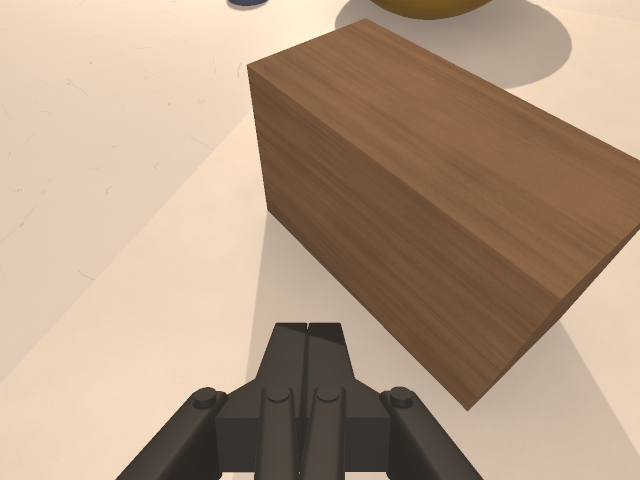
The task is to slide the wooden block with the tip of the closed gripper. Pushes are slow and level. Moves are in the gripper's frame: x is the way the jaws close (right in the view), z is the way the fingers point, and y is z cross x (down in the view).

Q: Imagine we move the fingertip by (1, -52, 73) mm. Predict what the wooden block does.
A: It slides, and turns clockwise by about 20° (seen from above).

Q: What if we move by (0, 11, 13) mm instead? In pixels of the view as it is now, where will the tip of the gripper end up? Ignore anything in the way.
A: (309, 353)

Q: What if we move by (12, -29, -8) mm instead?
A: (351, 258)

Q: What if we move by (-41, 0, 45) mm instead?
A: (207, 286)

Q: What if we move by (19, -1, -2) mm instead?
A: (373, 344)

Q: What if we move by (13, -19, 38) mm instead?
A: (344, 246)

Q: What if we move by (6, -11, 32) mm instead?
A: (325, 271)

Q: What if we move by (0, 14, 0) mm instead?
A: (308, 383)
